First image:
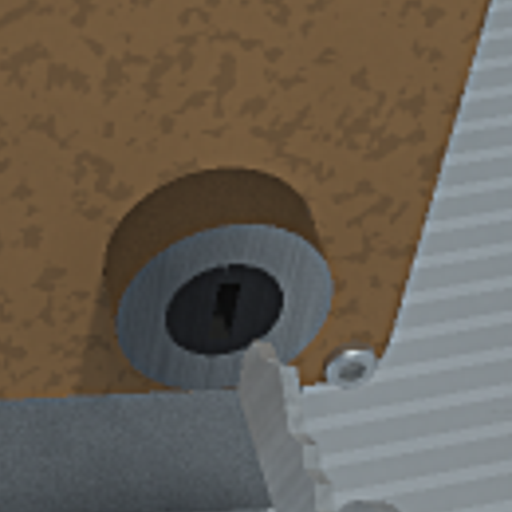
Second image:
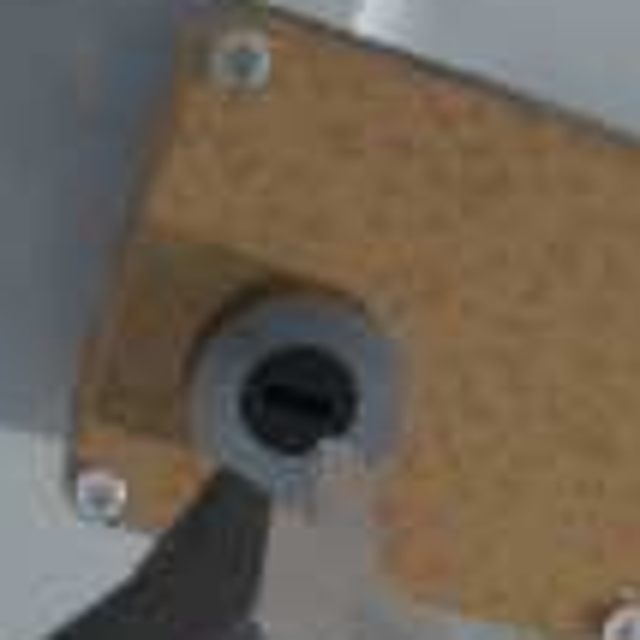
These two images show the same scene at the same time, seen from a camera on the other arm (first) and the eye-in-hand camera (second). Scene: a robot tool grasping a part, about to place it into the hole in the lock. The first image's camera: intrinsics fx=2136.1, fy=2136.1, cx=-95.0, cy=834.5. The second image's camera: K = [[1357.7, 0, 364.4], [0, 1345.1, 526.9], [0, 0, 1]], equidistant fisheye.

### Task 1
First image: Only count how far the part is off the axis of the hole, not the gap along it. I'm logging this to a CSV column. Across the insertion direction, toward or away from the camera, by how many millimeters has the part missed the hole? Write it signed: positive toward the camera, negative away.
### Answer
4

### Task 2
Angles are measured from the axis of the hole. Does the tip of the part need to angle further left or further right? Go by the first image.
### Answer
Further right

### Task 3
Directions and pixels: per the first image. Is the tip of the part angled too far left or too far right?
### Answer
Too far left

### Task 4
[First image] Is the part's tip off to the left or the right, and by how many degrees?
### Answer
The left, 2°

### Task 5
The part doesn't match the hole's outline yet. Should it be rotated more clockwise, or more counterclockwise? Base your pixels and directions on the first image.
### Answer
It should be rotated more counterclockwise.

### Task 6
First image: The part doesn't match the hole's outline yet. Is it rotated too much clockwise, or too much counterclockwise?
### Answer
It's rotated too much clockwise.

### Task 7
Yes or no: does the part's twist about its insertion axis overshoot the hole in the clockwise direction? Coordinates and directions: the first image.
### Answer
Yes

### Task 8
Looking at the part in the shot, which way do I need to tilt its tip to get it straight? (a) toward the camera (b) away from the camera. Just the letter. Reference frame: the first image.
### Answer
b

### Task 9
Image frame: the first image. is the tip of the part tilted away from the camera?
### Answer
no

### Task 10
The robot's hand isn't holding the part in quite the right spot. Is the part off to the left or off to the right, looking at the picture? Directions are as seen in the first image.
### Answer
It's off to the right.

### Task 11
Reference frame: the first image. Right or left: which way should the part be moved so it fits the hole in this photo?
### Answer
left
